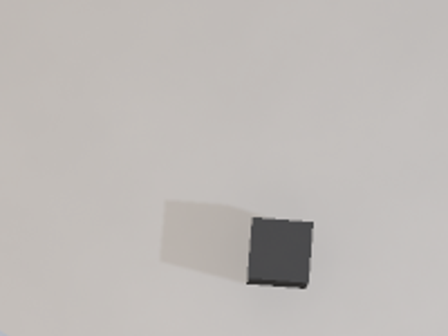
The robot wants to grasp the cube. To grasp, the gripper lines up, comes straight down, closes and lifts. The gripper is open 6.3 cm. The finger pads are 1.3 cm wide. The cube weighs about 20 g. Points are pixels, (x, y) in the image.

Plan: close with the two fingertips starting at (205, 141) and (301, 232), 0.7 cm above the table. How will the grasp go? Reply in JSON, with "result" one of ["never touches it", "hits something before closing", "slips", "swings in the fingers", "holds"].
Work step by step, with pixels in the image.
Way in: a finger hits the cube at (308, 221).
Answer: {"result": "hits something before closing"}
